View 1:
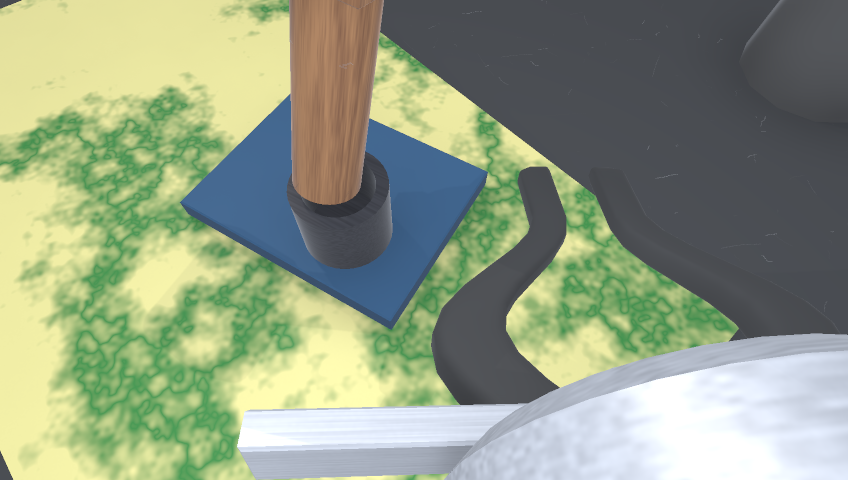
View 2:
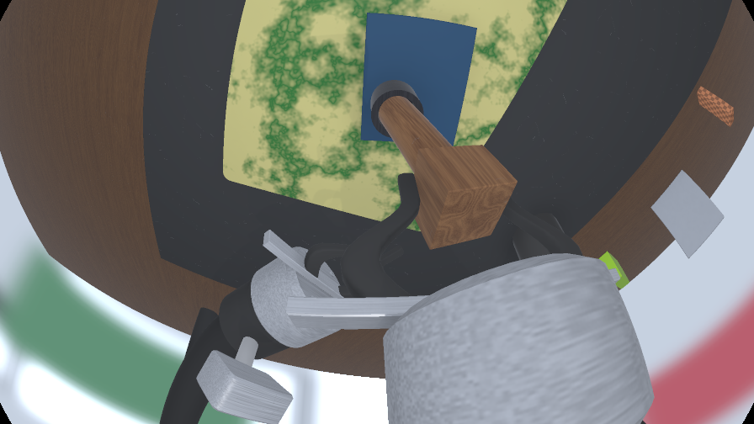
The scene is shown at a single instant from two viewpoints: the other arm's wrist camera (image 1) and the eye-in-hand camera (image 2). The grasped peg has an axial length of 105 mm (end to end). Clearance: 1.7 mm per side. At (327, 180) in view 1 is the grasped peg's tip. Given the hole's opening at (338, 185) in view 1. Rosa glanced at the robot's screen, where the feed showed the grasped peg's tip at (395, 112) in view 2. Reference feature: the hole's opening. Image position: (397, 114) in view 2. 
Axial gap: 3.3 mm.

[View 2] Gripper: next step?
Swing the grasped peg's rear end 12° left and 8° toward the camera, pivoting on its leading end. Shift the grasped peg 0.36 cm away from the camera. Then guide it straight in.
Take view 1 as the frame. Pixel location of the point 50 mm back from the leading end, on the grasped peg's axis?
(333, 56)
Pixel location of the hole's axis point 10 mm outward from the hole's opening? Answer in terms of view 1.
(334, 169)
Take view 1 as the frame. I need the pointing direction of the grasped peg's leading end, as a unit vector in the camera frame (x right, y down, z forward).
[-0.19, 0.64, 0.74]
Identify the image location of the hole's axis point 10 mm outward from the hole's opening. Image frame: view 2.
(398, 119)
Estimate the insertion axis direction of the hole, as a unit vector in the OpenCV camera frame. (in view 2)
[-0.02, -0.67, 0.75]
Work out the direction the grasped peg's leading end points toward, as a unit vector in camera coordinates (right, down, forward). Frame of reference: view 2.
[-0.27, -0.69, 0.67]
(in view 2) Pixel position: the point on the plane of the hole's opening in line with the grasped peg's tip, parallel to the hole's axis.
(395, 110)
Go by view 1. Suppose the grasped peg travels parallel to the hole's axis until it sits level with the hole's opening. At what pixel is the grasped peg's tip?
(328, 185)
